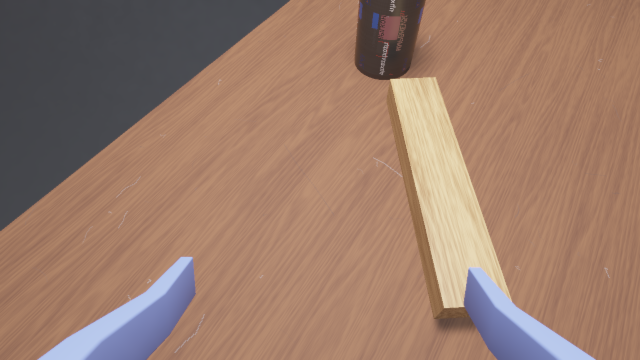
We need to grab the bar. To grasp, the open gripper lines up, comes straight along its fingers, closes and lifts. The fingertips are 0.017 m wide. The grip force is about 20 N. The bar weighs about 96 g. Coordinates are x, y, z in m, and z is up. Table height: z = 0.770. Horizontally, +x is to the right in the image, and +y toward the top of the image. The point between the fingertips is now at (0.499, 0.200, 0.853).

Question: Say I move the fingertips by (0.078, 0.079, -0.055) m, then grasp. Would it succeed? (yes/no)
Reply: yes

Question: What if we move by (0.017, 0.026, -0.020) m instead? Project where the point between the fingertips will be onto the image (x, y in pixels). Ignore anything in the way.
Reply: (362, 242)

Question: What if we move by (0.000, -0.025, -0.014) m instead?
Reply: (329, 356)

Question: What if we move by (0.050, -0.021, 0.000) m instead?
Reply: (465, 336)

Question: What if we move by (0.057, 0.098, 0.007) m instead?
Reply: (434, 95)

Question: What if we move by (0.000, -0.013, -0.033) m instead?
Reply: (328, 333)

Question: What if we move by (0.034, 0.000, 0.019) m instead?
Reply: (425, 263)

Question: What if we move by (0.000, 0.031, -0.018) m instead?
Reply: (327, 232)
